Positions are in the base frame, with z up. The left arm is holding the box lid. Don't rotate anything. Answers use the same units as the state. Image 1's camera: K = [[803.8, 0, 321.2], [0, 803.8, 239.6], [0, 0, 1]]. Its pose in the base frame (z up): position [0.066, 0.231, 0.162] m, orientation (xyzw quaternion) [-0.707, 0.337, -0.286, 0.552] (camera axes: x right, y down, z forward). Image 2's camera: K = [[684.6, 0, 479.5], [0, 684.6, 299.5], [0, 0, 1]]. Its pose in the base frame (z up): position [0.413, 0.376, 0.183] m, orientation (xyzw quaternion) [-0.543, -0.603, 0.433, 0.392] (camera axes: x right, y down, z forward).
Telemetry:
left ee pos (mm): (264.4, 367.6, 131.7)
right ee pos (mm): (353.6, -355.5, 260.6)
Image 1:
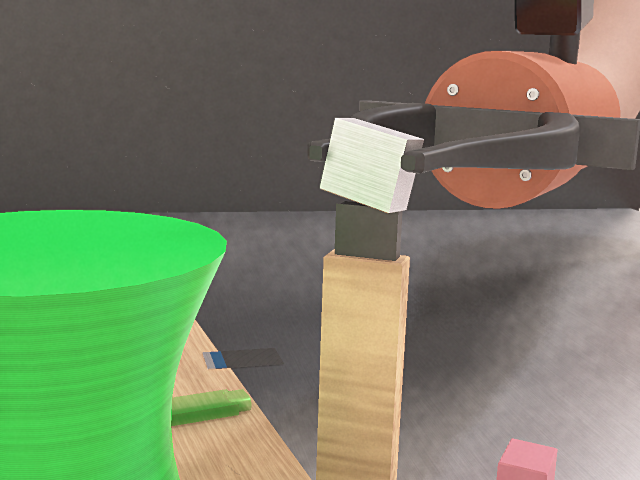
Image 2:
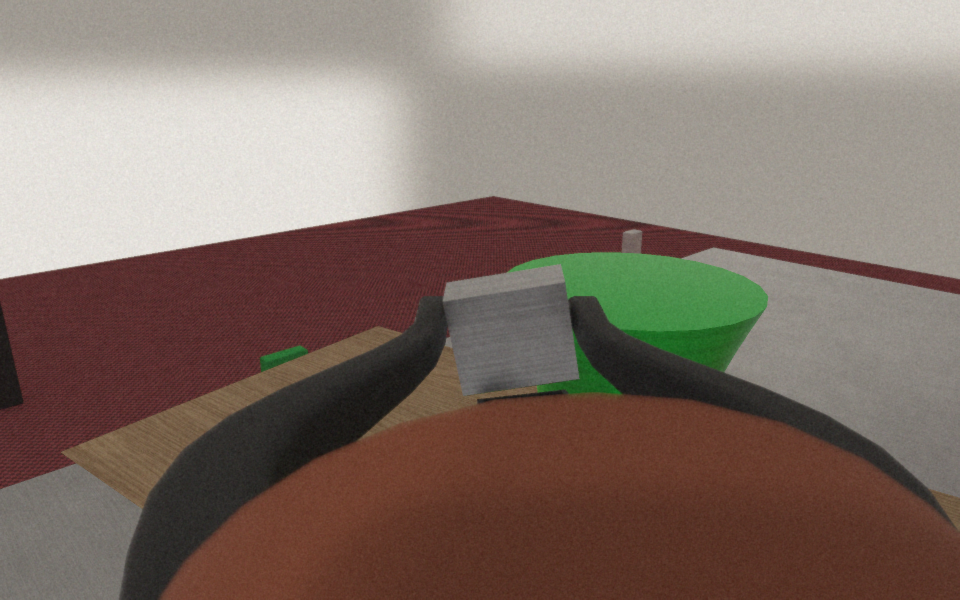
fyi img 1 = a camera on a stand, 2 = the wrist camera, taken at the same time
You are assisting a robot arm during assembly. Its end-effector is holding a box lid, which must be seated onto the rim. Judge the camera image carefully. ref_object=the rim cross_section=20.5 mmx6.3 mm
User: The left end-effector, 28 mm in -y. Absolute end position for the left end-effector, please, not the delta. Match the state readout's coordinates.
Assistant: (264.4, 339.6, 131.7)
